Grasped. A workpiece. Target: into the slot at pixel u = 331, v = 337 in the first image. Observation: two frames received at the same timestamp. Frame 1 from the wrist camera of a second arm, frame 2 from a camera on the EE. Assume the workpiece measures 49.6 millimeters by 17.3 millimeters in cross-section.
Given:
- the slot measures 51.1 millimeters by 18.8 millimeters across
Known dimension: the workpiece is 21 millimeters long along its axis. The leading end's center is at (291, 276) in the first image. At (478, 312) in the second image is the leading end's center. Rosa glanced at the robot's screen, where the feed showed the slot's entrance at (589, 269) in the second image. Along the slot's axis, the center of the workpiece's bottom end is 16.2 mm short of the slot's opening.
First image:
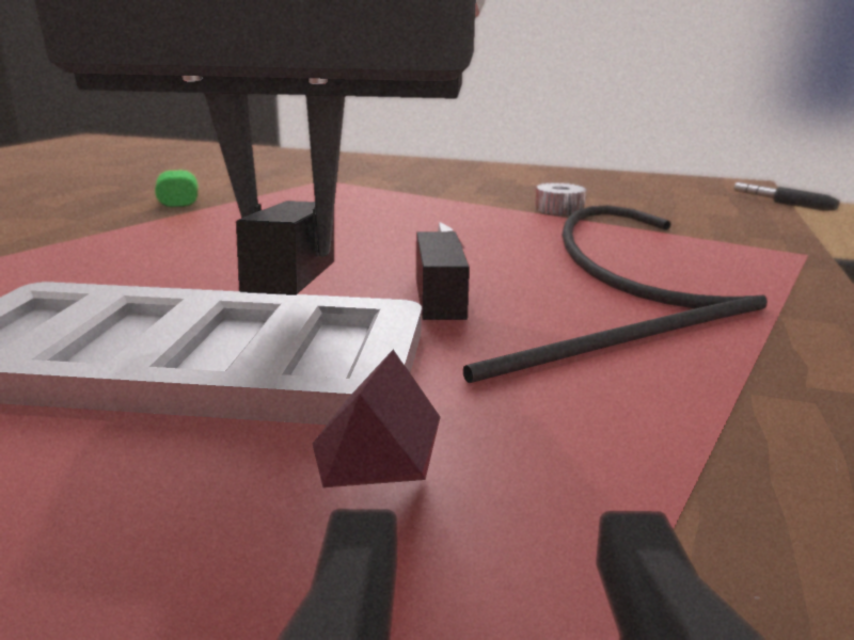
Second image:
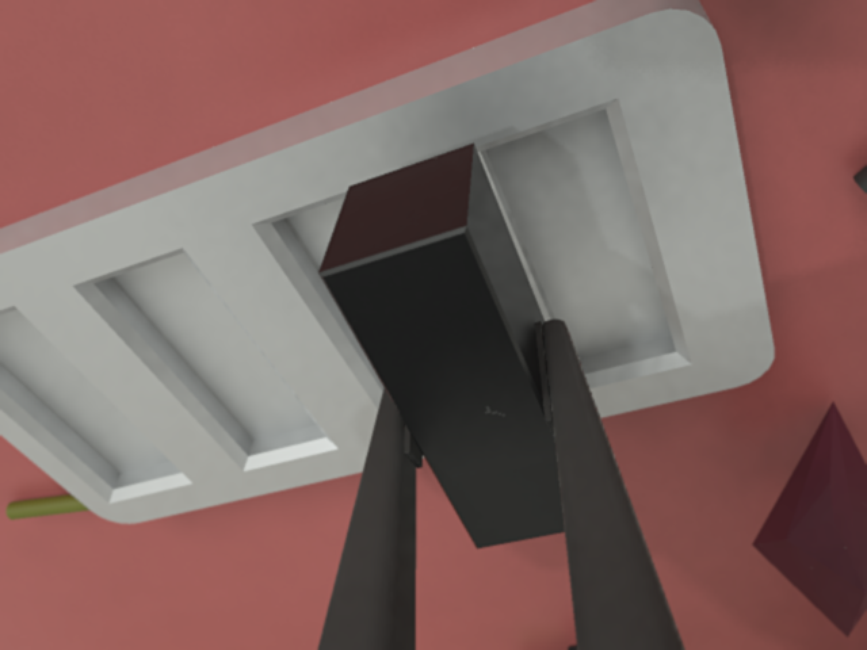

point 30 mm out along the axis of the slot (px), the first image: (328, 246)
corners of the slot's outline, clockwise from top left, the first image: (321, 307), (374, 310), (344, 375), (279, 371)
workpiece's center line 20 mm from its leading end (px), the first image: (290, 214)
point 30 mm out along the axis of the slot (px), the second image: (612, 409)
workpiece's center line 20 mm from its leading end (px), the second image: (472, 407)
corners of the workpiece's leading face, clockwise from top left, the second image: (353, 186), (472, 145), (581, 417), (482, 440)
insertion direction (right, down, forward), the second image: [0.04, -0.68, 0.74]
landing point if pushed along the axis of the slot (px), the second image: (477, 245)
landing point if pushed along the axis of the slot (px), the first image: (294, 322)
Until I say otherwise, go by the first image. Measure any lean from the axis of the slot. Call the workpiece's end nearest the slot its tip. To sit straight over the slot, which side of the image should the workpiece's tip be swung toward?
Right
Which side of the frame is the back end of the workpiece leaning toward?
Right
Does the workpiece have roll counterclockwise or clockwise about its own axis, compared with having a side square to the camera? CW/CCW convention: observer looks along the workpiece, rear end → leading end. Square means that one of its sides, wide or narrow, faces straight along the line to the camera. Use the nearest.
clockwise
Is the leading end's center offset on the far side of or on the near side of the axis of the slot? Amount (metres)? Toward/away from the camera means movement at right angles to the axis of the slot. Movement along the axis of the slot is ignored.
far side, 0.0146 m
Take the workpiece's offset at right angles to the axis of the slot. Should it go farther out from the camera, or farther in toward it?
Farther in toward the camera, 14.6 mm.
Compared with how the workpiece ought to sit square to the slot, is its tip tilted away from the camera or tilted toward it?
Toward it
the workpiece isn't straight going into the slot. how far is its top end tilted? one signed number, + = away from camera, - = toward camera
+6°
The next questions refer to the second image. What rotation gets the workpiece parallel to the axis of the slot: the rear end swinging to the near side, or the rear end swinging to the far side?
far side
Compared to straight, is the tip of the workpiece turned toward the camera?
No
